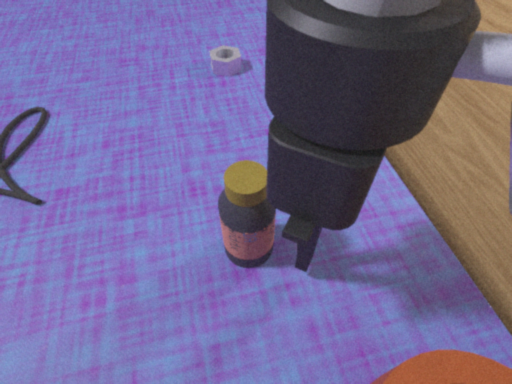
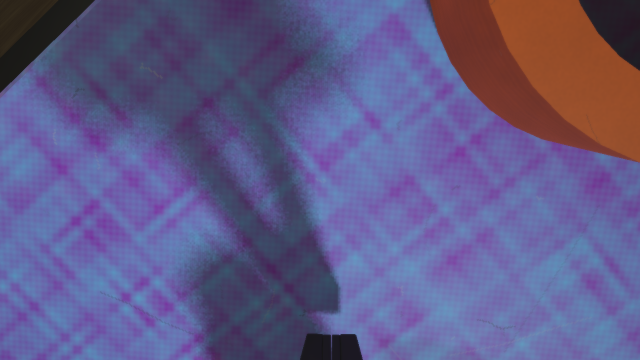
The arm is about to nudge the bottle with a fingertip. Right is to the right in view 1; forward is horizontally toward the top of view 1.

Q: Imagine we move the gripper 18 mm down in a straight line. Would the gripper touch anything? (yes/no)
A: yes
